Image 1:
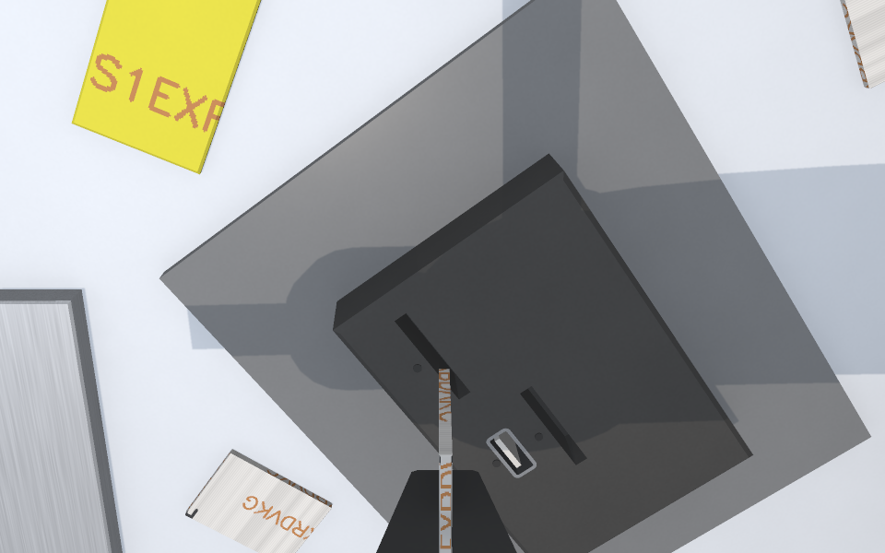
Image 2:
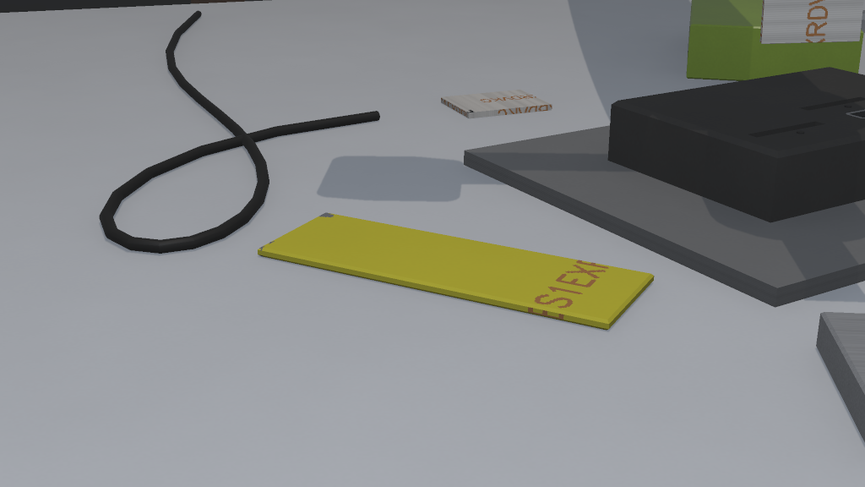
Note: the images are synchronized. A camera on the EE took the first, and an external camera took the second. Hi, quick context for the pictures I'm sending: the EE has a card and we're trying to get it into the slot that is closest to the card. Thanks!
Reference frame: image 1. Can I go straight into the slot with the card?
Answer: No. Tilt the card's tail end 3.2 degrees to the right and 3.0 degrees away from the viewer, pivoting on its leading end. Twist it 35.6 degrees anticlockwise, as seen from its tail end. Shift the card 0.1 cm to the left and 0.3 cm toward the viewer. Then slide it straight in.
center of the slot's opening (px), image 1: [433, 357]
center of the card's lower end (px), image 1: [444, 422]
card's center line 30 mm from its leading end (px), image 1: [445, 512]
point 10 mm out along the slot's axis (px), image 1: [435, 378]
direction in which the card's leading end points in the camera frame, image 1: [0.00, -0.33, 0.95]
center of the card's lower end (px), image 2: [809, 41]
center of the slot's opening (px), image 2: [786, 129]
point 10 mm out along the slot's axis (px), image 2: [791, 91]
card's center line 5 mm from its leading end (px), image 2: [811, 22]
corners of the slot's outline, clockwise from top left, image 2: [747, 134], [815, 121], [825, 124], [756, 137]
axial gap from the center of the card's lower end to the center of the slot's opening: 2.2 cm
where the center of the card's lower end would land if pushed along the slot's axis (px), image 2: [799, 128]
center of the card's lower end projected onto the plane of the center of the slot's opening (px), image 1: [437, 370]
